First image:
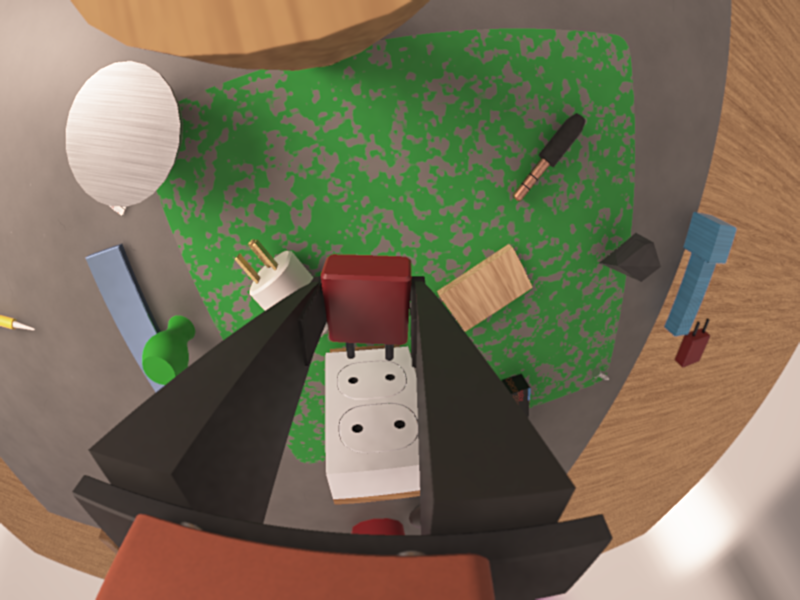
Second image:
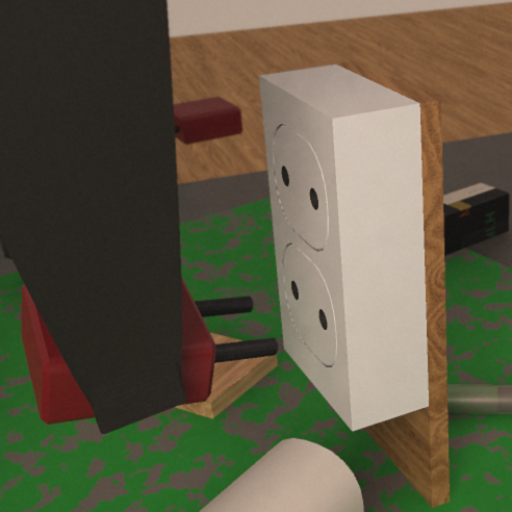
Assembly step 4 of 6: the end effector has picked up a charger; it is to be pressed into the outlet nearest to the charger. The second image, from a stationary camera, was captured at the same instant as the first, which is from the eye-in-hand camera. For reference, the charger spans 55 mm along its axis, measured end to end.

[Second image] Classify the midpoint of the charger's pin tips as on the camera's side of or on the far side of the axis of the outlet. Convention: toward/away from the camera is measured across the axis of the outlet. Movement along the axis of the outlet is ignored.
Far side
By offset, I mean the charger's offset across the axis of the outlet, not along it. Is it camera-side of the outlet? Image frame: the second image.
No.
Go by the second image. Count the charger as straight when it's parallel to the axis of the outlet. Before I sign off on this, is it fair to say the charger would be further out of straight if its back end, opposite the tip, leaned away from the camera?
No
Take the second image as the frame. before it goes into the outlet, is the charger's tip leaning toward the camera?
no
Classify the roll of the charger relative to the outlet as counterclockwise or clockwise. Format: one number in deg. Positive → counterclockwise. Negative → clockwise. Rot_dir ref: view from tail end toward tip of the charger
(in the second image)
-9.6
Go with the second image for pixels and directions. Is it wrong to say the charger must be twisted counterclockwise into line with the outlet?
No
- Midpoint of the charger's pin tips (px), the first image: (370, 357)
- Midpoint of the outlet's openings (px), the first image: (371, 378)
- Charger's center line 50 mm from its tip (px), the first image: (367, 274)
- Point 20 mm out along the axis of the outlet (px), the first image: (370, 348)
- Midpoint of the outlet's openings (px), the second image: (308, 304)
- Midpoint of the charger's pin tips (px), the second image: (263, 324)
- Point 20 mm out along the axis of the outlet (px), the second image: (233, 324)
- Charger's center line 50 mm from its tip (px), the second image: (53, 347)
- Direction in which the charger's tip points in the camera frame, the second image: [0.87, -0.04, 0.48]
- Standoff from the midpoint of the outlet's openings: 12.4 mm
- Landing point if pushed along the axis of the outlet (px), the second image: (309, 312)
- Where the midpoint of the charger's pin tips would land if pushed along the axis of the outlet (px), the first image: (371, 376)
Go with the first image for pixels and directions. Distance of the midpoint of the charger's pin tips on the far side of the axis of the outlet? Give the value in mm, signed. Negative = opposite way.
2.2
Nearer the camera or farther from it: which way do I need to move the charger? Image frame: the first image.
Nearer the camera.
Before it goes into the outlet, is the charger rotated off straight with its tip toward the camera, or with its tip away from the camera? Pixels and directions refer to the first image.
It's rotated with its tip away from the camera.
